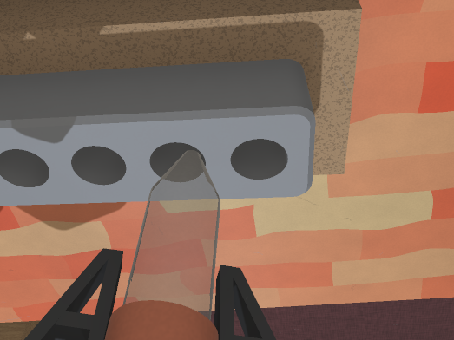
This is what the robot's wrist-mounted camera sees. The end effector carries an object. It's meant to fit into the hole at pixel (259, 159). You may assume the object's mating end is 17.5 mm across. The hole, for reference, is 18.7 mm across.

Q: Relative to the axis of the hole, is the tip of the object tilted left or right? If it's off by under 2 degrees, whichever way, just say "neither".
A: right
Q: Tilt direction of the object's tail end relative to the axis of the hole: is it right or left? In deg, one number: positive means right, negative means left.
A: -3.6
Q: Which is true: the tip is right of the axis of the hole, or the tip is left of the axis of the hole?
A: left
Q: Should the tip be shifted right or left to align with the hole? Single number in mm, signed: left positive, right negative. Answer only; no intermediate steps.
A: -19.8
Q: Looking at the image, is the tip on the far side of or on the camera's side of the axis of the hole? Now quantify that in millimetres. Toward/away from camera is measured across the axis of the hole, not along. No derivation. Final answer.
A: camera's side, 22.3 mm
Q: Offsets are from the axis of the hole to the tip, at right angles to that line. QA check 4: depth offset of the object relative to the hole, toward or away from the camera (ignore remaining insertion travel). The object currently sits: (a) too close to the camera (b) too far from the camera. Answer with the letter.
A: a
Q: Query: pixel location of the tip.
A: (192, 155)
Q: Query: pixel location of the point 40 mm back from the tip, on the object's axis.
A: (169, 293)
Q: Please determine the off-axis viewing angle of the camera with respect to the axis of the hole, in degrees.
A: 45.1 degrees
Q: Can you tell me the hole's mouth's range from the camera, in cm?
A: 16.4 cm
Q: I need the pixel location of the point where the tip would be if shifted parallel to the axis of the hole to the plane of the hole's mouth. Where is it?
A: (195, 107)
